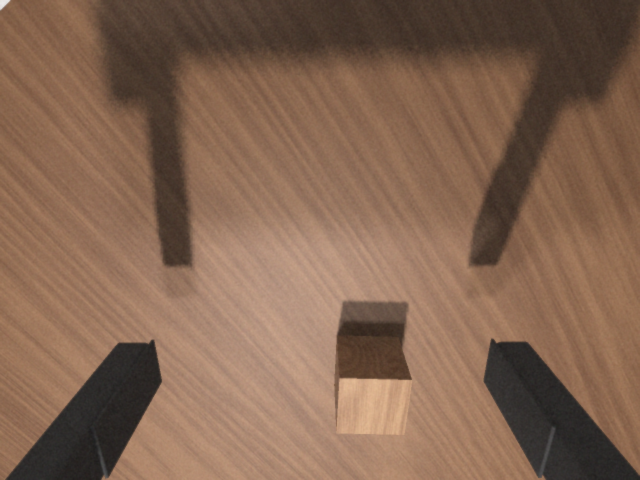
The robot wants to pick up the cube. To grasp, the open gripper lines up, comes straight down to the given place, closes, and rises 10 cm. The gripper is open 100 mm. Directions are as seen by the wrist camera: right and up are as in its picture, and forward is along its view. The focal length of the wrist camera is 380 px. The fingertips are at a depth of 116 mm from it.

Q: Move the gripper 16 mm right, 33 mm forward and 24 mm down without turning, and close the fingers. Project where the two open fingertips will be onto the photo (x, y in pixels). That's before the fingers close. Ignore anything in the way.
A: [235, 395] and [491, 395]

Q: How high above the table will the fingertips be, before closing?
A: 12 mm

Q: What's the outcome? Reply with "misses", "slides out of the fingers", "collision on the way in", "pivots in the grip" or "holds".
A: holds

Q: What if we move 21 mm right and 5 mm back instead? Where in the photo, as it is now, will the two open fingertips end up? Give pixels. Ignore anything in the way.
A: [224, 365] and [566, 365]
